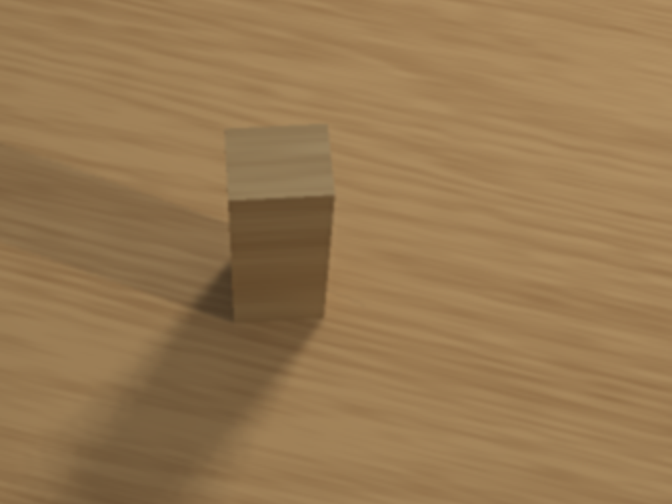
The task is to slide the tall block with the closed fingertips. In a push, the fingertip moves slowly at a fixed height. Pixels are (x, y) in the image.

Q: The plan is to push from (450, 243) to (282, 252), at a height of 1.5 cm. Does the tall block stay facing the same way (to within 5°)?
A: No.
